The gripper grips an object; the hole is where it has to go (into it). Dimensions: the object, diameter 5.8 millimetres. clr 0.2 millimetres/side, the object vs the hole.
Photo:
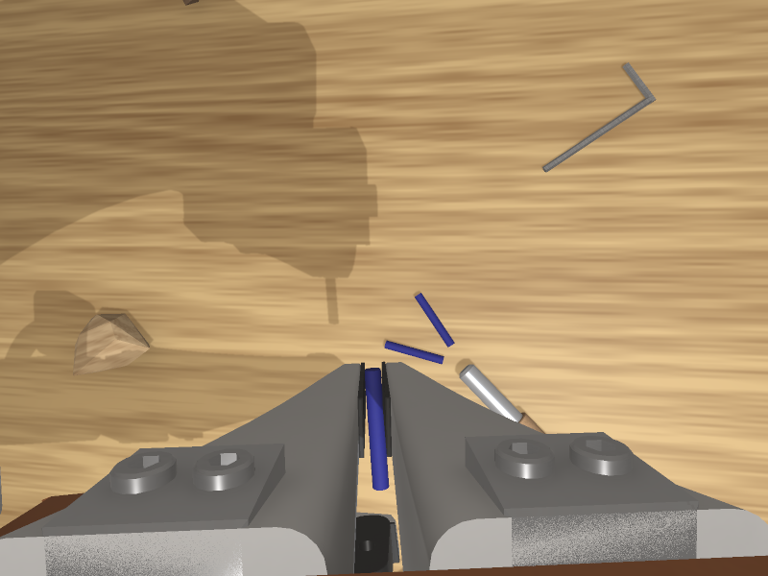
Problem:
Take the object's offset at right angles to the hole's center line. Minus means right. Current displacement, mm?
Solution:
-6.4 mm
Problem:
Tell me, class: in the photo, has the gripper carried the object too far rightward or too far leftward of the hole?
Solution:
It has carried it too far rightward.
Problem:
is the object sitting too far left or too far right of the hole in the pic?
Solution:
too far right
